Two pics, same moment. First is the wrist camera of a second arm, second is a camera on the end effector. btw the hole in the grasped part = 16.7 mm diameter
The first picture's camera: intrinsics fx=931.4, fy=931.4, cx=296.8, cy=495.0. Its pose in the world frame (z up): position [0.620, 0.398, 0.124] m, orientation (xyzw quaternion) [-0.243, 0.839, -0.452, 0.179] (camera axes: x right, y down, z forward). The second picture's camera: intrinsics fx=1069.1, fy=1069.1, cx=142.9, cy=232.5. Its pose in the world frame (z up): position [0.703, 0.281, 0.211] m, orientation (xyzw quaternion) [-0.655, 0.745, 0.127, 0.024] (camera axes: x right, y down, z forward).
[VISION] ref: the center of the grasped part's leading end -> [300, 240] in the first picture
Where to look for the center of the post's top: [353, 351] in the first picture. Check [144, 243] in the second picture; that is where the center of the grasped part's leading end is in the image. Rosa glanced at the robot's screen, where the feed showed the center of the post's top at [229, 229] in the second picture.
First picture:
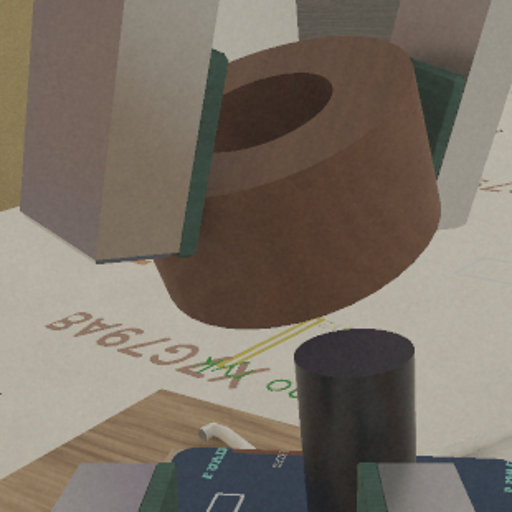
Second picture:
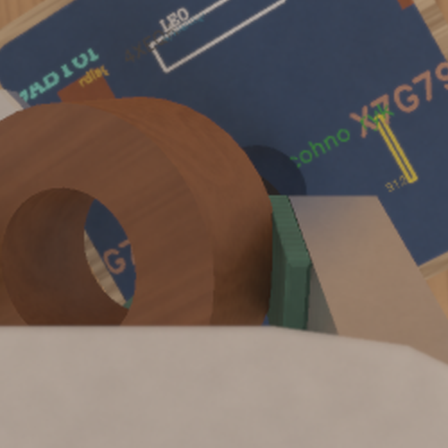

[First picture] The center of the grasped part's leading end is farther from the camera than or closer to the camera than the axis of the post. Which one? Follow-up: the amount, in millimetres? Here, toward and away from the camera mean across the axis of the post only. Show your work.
Leading end at [300, 240], post at [353, 351]
Gap along the axis ≈ 17.0 mm
Pushed straight on, it lands at [311, 371]
Its miss has a component of 16.3 px closer to the camera
Scale that way ≈ 3.11 px/mm
Offset = 16.3 / 3.11 = 5.2 mm
Answer: 5.2 mm closer
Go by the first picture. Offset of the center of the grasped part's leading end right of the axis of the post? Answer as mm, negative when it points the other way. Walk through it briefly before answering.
Leading end at [300, 240], post at [353, 351]
Gap along the axis ≈ 17.0 mm
Pushed straight on, it lands at [311, 371]
Its miss has a component of 44.0 px left
Scale that way ≈ 7.63 px/mm
Offset = 44.0 / 7.63 = 5.8 mm
Answer: -5.8
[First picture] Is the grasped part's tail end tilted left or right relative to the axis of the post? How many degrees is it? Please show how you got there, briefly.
Leading end at [300, 240]
10 mm back along its center line: [275, 164]
If it were straight, that would be at [293, 153]
The difference has a component of 18.3 px left
At about 8.85 px/mm, that's 18.3 / 8.85 = 2.1 mm
Its tail end leans asin(2.1 / 10) = 12° that way, so its leading end points right
Answer: 12° left
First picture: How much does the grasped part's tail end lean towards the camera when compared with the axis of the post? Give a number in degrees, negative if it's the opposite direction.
14
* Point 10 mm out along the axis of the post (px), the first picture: [350, 279]
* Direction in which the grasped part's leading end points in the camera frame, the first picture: [0.28, 0.67, 0.69]
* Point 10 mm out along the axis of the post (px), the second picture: [218, 241]
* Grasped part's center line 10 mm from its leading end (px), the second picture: [98, 257]
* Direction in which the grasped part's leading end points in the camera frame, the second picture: [0.50, -0.15, 0.86]
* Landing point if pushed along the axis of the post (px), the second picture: [170, 222]
